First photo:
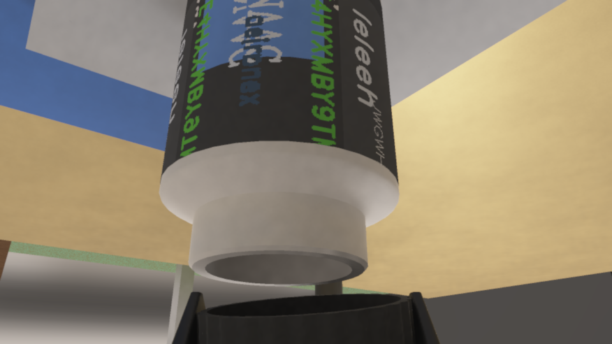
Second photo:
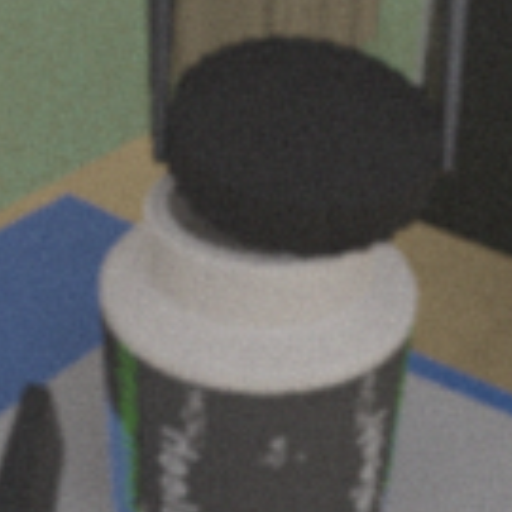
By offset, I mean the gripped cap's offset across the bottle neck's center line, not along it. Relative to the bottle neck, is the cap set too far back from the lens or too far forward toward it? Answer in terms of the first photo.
Too far forward toward the lens, 2.3 mm.

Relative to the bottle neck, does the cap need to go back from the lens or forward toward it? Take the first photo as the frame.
Back from the lens, 2.3 mm.

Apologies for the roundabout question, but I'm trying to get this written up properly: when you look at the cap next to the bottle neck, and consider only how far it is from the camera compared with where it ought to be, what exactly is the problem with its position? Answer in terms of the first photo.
It's too close to the camera

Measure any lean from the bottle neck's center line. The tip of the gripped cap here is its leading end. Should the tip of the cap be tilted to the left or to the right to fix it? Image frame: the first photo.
The tip should be tilted to the right.

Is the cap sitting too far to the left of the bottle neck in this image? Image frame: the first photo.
No

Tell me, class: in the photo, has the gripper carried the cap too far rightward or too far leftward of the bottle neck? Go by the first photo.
It has carried it too far rightward.

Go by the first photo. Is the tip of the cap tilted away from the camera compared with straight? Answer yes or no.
no
